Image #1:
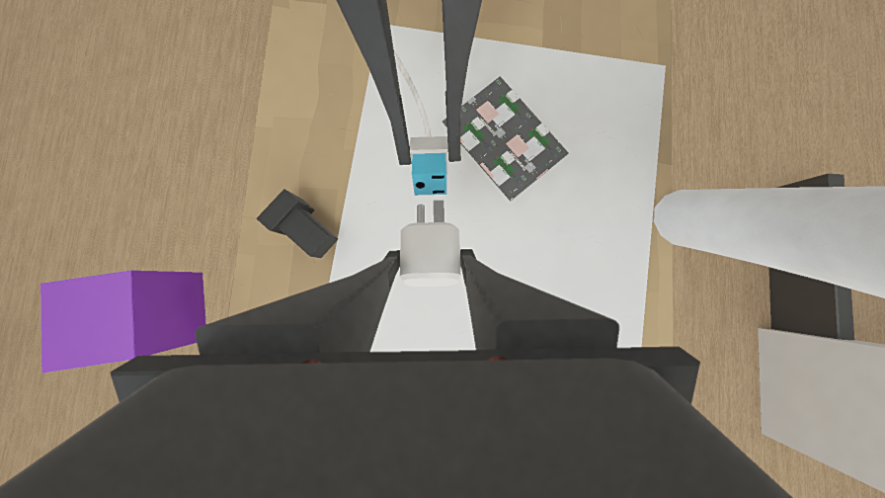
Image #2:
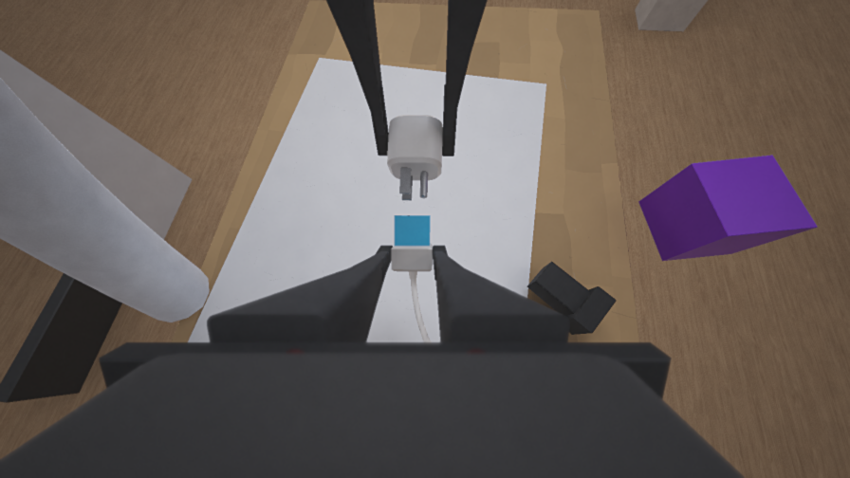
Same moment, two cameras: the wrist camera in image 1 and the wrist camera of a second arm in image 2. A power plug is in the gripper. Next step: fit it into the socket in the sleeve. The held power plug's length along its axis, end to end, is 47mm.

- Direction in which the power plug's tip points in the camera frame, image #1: [-0.02, -0.96, 0.27]
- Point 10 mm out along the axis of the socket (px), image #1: [429, 197]
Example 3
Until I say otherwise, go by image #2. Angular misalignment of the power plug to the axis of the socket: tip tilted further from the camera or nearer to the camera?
Nearer
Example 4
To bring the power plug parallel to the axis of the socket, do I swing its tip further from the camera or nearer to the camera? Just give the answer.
Further
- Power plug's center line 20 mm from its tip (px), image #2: [415, 167]
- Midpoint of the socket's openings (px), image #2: [413, 215]
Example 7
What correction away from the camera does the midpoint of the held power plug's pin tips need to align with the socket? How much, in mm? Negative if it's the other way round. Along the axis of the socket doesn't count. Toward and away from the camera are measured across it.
-5.7
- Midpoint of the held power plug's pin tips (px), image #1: [430, 205]
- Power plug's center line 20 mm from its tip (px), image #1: [430, 236]
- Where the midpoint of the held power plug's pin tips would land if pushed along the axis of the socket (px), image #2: [414, 215]
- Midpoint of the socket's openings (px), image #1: [429, 184]
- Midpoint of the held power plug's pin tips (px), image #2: [414, 197]
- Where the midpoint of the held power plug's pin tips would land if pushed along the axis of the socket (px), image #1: [430, 191]
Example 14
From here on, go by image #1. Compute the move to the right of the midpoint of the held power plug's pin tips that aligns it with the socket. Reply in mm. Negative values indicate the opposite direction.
-0.2
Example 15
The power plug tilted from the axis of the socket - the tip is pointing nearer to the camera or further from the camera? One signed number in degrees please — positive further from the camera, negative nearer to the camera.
-16
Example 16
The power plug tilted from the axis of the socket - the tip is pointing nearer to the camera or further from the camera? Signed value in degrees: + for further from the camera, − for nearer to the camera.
-16
